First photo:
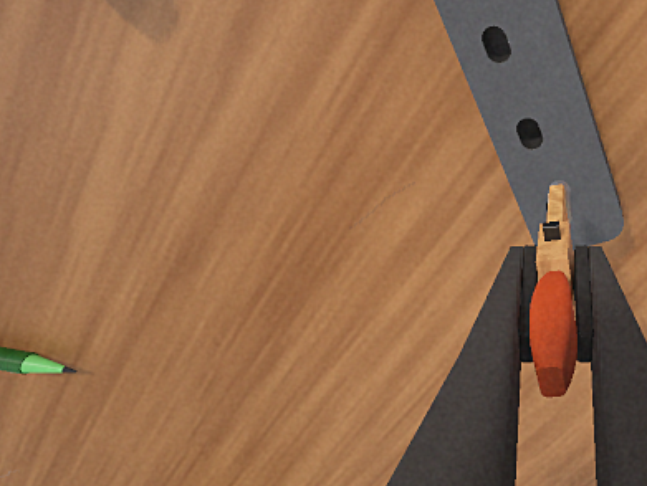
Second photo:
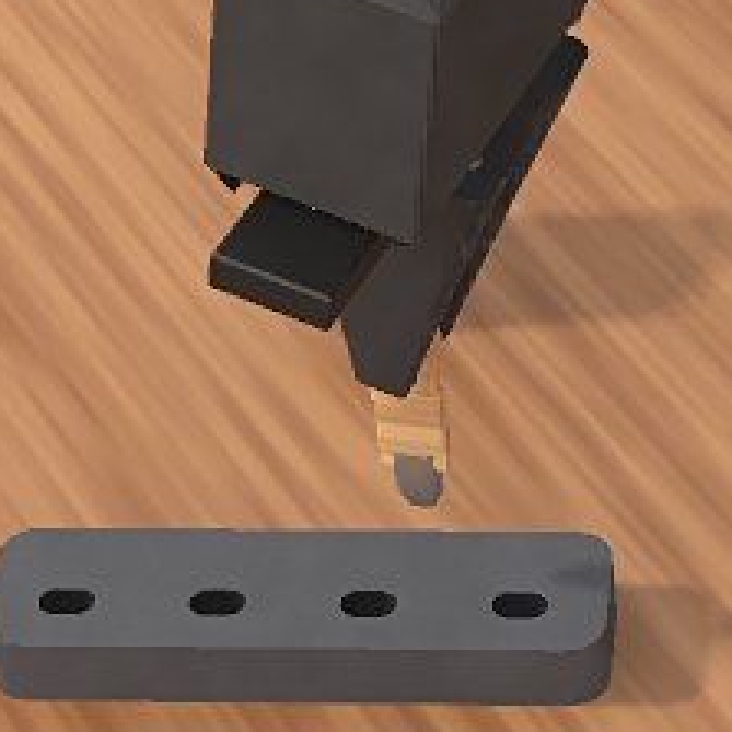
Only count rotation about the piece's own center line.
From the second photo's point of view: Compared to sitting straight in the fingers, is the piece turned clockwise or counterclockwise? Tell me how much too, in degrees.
8 degrees counterclockwise
